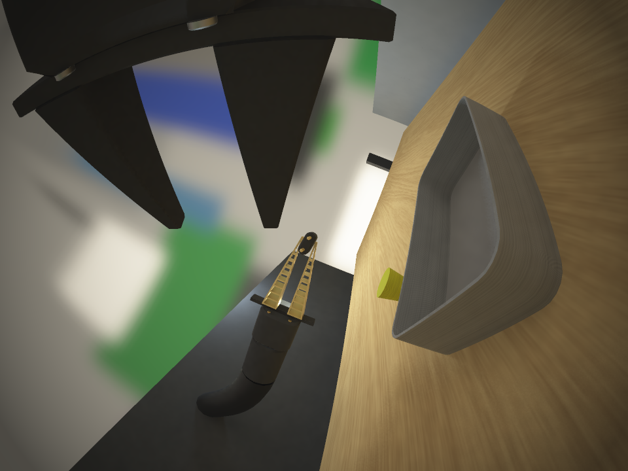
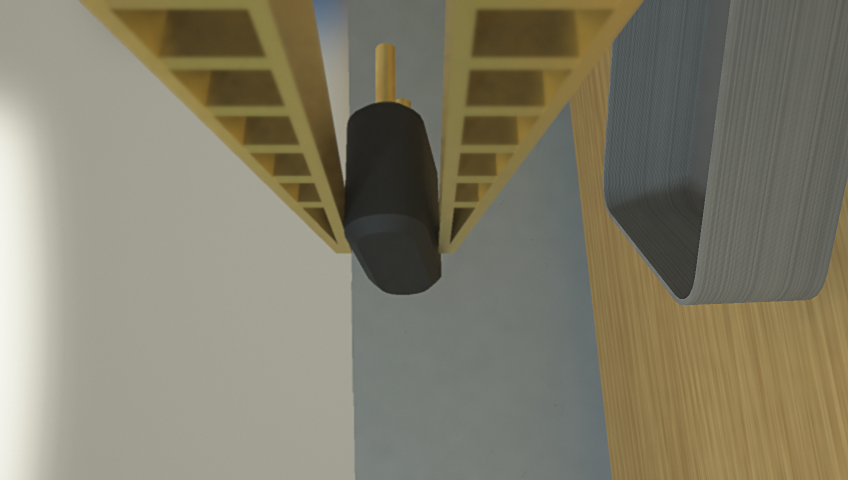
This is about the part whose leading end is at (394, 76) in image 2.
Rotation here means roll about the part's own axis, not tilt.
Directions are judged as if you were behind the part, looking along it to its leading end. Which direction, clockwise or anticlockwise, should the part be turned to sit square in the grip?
clockwise
